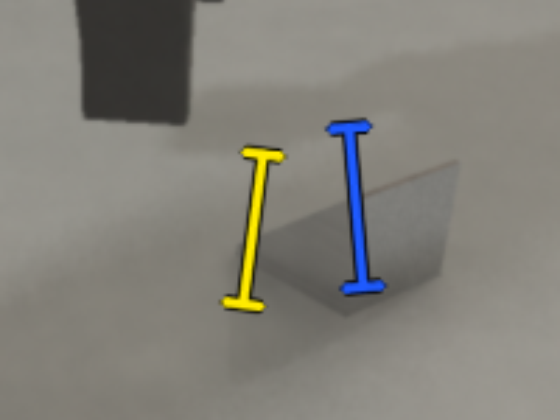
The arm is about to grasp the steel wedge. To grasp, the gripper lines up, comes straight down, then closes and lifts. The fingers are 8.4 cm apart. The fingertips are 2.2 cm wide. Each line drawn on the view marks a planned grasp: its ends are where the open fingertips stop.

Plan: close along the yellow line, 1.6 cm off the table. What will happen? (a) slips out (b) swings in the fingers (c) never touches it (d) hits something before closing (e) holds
a
